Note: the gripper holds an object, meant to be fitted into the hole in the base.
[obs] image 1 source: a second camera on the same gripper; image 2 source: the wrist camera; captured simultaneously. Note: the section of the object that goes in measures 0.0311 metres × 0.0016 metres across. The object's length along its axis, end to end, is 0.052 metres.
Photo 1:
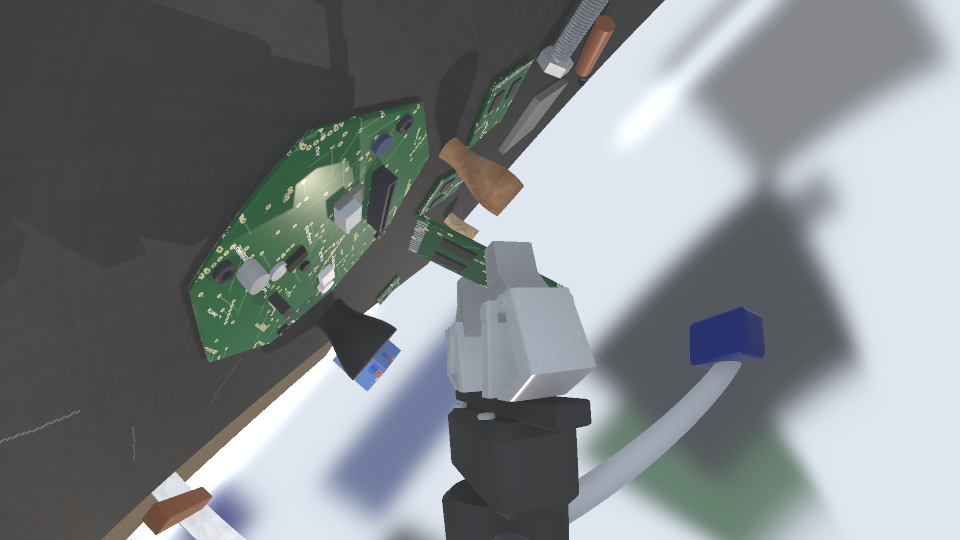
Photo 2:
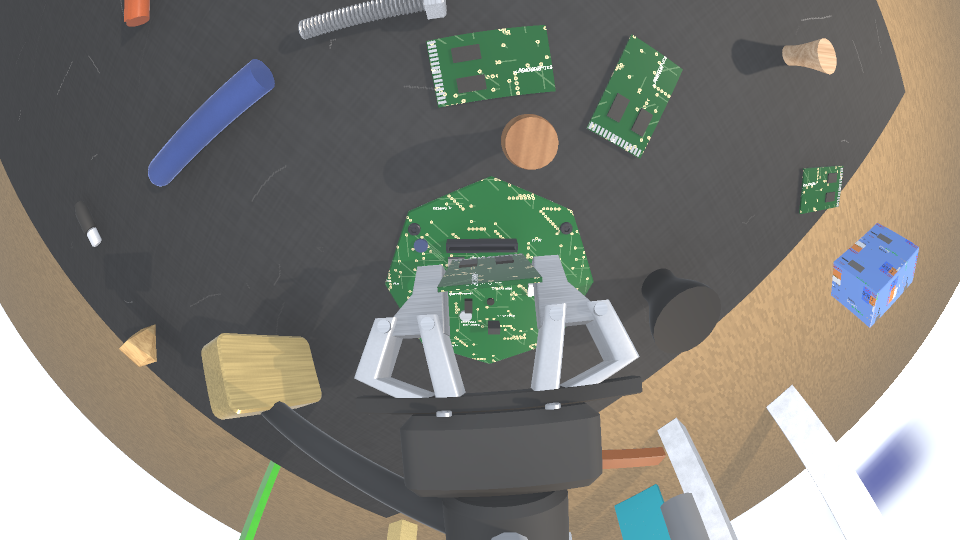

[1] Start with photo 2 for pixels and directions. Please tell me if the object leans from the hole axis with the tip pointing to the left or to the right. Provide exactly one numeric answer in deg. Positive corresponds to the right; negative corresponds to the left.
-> 0

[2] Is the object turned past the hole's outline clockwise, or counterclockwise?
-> counterclockwise

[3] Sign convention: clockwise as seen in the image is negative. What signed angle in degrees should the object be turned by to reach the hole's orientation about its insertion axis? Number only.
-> -5

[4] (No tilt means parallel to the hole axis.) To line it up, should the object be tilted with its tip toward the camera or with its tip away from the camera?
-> Tilt it 16° with its tip toward the camera.

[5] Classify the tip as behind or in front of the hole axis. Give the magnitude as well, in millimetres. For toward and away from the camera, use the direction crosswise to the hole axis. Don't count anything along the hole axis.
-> 0.3 mm in front

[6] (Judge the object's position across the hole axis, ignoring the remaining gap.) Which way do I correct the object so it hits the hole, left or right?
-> left

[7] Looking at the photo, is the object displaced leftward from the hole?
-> No
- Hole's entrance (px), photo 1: (387, 208)
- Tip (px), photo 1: (412, 233)
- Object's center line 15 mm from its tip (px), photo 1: (451, 252)
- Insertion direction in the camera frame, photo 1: [-0.75, -0.66, -0.04]
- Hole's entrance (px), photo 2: (482, 248)
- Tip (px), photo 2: (487, 258)
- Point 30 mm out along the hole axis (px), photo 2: (483, 278)
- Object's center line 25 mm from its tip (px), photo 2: (488, 268)
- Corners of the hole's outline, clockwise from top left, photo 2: (448, 247), (515, 246), (515, 250), (448, 250)
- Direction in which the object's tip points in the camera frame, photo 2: [0.01, -0.18, 0.98]
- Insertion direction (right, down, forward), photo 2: [-0.01, -0.45, 0.89]
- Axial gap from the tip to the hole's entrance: 12.2 mm
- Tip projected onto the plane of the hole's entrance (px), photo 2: (486, 247)
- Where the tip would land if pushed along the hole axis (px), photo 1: (387, 211)

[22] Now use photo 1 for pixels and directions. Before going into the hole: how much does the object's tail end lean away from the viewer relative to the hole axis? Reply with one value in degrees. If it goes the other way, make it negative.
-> 6
